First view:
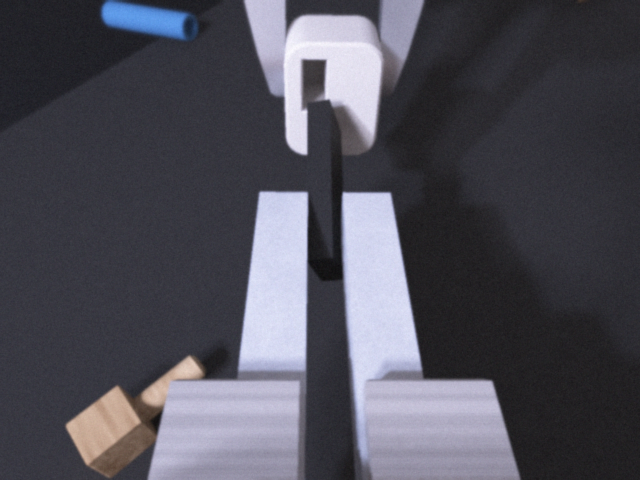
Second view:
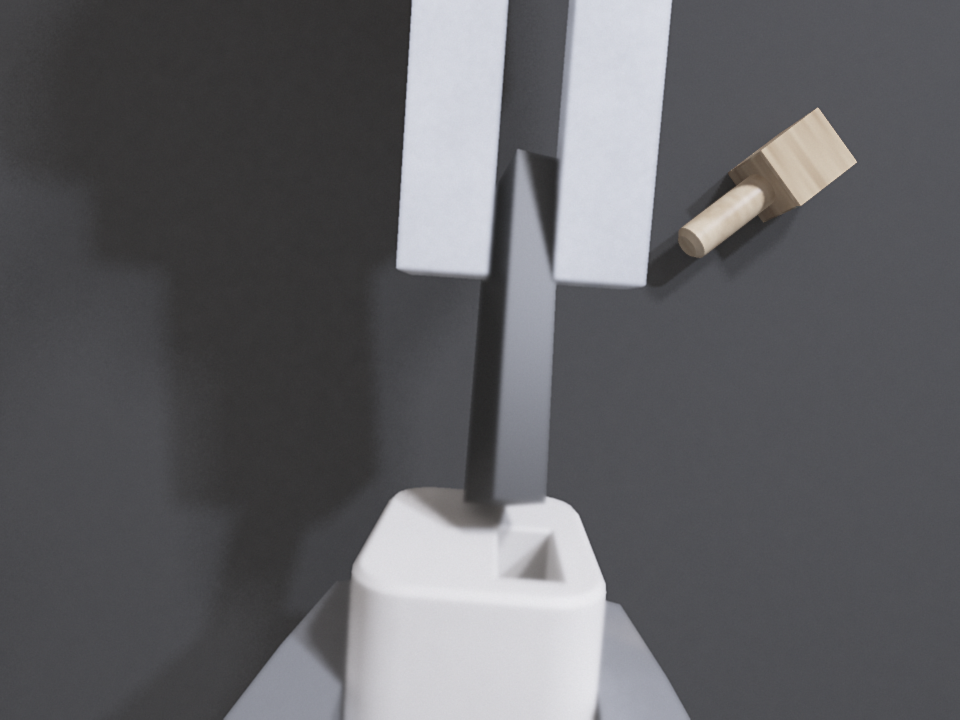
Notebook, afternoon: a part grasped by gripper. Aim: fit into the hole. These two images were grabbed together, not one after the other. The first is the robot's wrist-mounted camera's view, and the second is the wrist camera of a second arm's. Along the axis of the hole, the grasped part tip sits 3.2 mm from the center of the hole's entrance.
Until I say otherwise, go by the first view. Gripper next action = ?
Tilt the part's back end 20° toward the camera, pivoting on its leading end. Turn it 16° clockwise, as seen from its back end. Move the part 3.1 mm left and 8.9 mm toward the camera. Then guide it straight in.
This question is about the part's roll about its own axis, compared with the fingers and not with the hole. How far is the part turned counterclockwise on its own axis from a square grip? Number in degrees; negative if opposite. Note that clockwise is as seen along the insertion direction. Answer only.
+15
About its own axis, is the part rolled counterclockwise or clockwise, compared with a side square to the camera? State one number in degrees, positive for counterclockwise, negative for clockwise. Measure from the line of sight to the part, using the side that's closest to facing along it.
+13
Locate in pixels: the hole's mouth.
(314, 87)
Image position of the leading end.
(325, 118)
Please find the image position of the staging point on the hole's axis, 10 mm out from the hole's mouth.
(314, 103)
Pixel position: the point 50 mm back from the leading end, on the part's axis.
(326, 266)
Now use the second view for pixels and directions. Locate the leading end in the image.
(501, 502)
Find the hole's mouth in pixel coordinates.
(526, 550)
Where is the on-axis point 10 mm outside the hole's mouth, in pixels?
(532, 473)
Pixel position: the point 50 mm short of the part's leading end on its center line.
(521, 188)
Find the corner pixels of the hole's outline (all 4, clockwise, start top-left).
(497, 525), (549, 529), (561, 581), (497, 576)
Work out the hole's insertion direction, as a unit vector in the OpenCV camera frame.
[-0.07, 0.99, 0.08]
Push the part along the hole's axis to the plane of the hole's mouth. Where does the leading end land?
(499, 525)
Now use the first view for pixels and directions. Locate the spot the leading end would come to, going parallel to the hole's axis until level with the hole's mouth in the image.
(324, 112)
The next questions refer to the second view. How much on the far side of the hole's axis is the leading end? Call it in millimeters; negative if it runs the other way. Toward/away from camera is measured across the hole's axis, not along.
+8.6
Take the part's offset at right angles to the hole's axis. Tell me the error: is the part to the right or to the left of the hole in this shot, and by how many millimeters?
To the left, 3.9 millimeters
